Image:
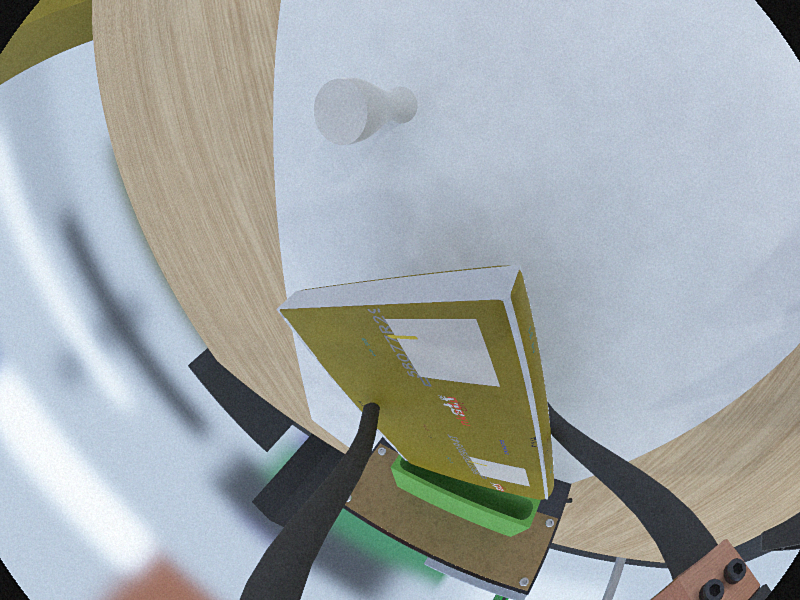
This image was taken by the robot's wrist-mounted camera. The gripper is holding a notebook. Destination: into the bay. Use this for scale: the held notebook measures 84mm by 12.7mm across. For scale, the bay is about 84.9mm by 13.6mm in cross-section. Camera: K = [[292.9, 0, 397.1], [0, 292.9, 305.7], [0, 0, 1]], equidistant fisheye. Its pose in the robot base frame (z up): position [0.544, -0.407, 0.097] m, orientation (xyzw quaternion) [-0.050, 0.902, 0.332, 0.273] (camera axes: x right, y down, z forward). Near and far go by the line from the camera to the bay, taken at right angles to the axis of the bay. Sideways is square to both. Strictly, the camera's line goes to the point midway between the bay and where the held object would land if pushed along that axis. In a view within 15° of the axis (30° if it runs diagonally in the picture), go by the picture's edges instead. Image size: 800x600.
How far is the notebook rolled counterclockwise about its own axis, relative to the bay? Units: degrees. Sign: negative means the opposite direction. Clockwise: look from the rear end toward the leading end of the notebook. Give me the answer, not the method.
+1
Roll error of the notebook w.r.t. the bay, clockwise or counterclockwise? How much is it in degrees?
counterclockwise, 1°
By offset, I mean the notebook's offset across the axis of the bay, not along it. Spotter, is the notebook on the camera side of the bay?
No
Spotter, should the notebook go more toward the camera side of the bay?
Yes
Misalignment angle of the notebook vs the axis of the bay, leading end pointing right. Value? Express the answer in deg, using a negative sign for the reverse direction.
+21
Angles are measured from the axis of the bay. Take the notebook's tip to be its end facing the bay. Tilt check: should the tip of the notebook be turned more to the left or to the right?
left
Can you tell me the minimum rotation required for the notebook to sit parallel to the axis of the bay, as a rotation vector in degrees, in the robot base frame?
[5, 0, -21]
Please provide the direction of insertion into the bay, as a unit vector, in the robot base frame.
[0.00, 1.00, 0.00]
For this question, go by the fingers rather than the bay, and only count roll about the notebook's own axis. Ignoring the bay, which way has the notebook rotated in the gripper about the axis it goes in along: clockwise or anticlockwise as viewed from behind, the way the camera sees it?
clockwise
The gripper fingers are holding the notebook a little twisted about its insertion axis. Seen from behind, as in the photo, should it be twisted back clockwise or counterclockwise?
Counterclockwise
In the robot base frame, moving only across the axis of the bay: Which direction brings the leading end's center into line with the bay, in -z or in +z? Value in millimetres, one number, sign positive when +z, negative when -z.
+2.6
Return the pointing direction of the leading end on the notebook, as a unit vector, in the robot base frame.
[-0.36, 0.93, -0.08]
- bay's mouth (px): (465, 486)
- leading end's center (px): (474, 472)
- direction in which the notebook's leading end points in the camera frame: [0.43, 0.77, 0.47]
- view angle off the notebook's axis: 27°
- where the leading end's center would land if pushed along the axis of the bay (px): (469, 483)
